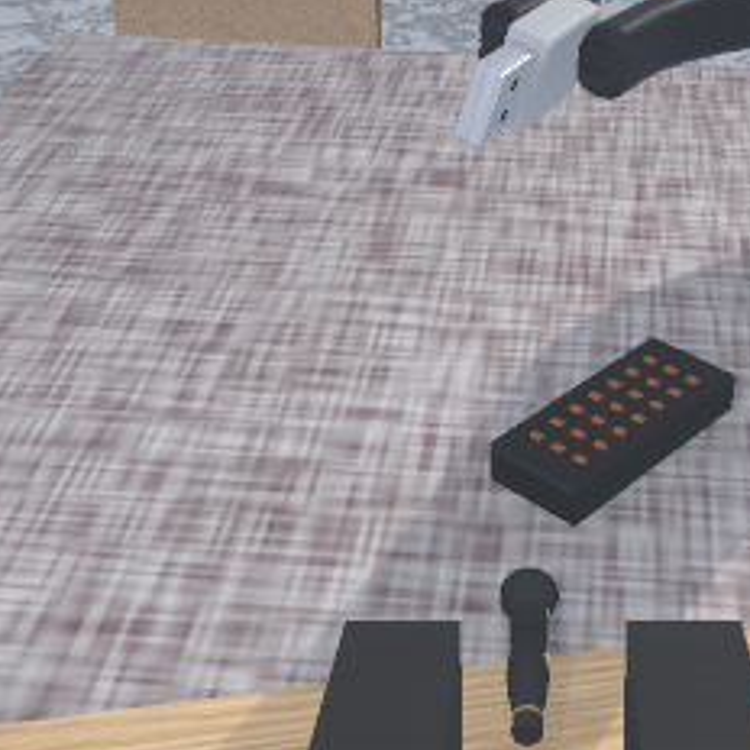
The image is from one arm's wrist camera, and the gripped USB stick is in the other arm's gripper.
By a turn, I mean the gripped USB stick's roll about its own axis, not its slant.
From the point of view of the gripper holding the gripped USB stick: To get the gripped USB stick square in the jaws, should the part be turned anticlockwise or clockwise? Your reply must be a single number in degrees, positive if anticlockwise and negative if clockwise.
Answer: -16

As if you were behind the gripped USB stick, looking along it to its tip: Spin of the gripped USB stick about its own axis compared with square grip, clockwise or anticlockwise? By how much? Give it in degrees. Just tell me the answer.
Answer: anticlockwise, 16°
